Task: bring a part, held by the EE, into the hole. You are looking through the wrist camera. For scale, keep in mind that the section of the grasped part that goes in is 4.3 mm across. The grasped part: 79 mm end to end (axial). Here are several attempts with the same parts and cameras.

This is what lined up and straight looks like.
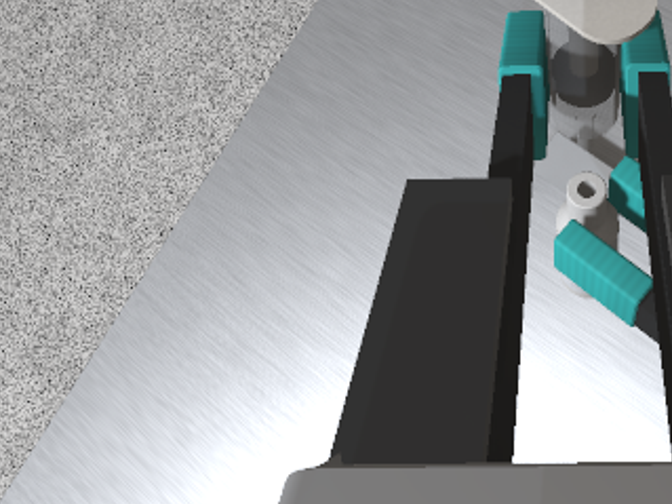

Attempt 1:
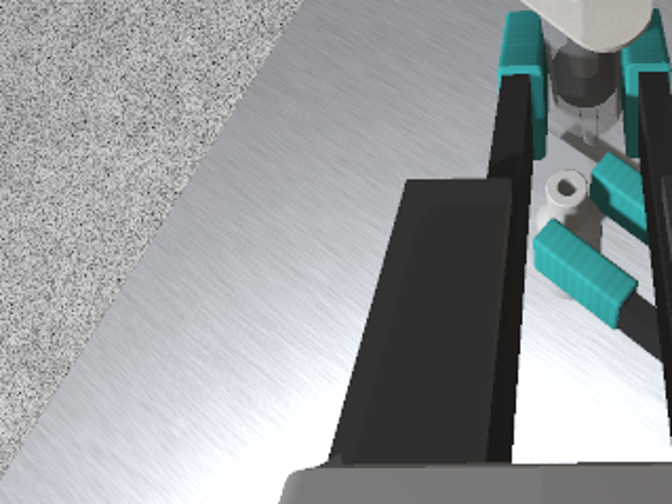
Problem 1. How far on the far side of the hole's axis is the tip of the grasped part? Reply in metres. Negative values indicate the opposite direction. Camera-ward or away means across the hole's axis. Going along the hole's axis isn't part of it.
+0.0053
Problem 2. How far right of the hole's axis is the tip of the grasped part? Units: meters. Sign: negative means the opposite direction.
+0.0063
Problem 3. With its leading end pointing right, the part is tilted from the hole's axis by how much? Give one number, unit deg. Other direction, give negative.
+2
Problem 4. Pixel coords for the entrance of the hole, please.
(567, 187)
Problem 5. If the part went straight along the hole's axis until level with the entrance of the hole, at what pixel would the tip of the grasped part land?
(591, 167)

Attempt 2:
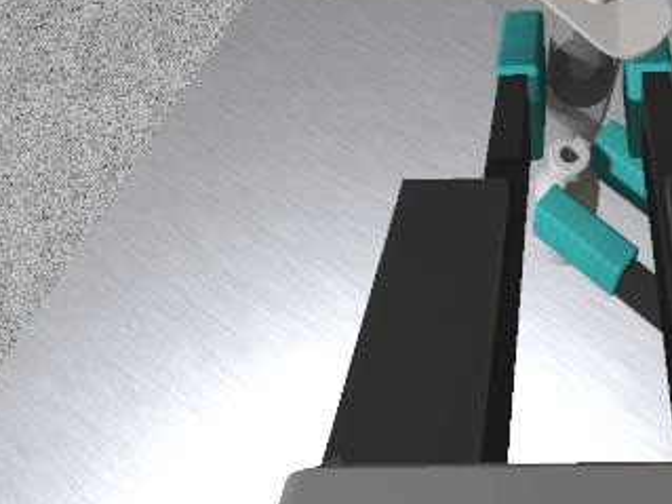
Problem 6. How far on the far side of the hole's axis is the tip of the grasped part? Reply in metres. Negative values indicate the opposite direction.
-0.0007
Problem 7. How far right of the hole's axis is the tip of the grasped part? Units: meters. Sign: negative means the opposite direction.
-0.0008
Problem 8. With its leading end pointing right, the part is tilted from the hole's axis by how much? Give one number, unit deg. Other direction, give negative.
-3
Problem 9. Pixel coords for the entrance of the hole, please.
(569, 154)
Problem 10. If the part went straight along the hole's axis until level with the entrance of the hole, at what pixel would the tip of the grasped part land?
(566, 156)

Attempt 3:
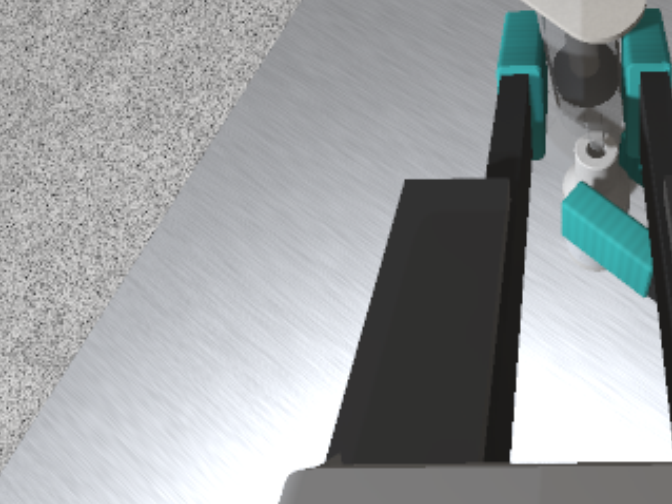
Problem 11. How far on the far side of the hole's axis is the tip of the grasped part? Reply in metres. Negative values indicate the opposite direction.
0.0000
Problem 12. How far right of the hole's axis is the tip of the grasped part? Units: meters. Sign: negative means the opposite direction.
+0.0003
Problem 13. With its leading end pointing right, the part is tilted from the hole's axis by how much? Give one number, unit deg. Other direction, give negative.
+4
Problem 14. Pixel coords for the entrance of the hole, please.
(596, 149)
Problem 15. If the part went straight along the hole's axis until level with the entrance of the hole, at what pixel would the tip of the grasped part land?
(597, 149)

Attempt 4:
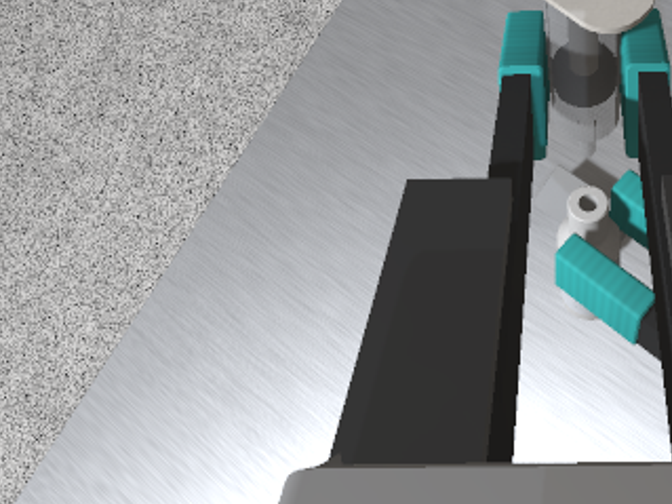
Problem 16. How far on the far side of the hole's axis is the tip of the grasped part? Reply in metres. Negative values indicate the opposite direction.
+0.0014
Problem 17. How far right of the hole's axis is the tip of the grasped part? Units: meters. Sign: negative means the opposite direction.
0.0000
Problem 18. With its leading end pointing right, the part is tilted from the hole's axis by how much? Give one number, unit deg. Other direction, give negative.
+1
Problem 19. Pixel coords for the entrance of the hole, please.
(588, 203)
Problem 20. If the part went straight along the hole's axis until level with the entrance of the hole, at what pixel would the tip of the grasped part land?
(588, 198)

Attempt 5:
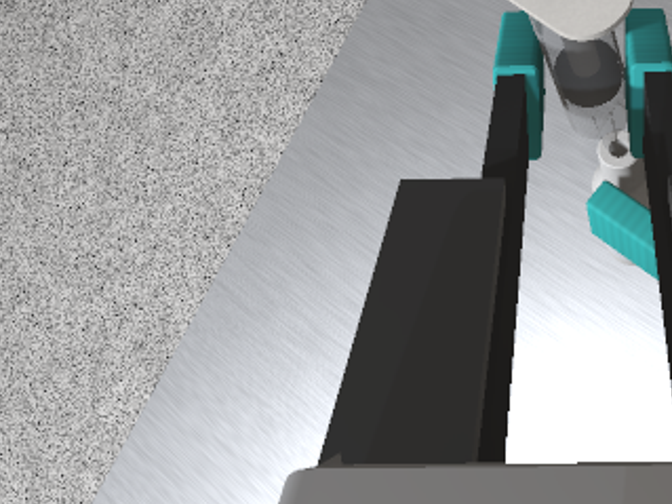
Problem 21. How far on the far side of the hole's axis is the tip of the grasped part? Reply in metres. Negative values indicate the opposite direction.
-0.0022
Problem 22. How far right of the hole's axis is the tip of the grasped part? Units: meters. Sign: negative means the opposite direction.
-0.0015
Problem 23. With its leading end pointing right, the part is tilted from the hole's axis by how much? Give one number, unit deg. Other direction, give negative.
+4
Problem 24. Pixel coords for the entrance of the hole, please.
(618, 148)
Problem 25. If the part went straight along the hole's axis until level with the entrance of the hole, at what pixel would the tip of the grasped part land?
(614, 157)

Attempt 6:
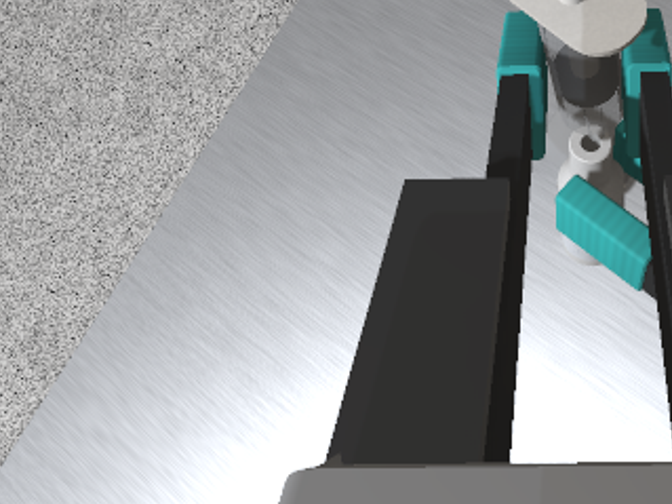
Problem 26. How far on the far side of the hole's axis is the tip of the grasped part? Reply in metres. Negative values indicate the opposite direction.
+0.0012
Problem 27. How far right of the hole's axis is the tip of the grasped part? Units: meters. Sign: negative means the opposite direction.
+0.0017
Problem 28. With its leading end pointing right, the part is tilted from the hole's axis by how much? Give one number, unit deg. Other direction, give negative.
+4
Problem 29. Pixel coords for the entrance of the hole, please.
(590, 142)
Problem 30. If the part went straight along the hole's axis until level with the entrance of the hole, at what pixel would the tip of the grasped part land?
(597, 138)

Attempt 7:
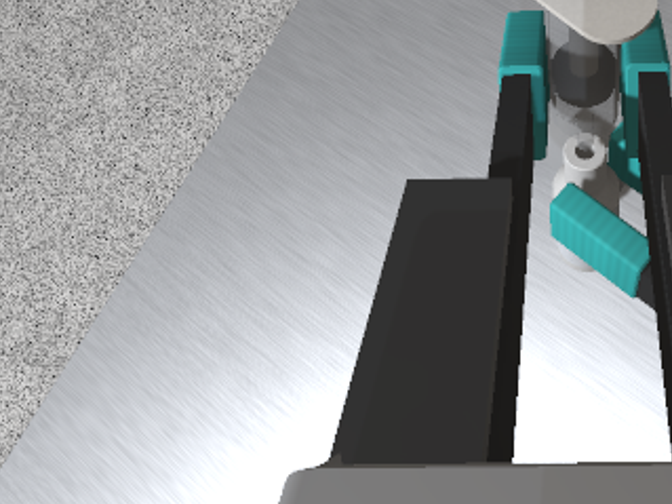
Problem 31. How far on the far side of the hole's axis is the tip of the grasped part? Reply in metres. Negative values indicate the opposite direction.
-0.0002
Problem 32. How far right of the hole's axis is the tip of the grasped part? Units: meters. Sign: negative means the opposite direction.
0.0000
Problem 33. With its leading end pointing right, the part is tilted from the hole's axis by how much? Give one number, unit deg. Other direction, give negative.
0
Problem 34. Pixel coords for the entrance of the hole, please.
(585, 150)
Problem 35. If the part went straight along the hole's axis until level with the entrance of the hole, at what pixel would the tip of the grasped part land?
(585, 151)
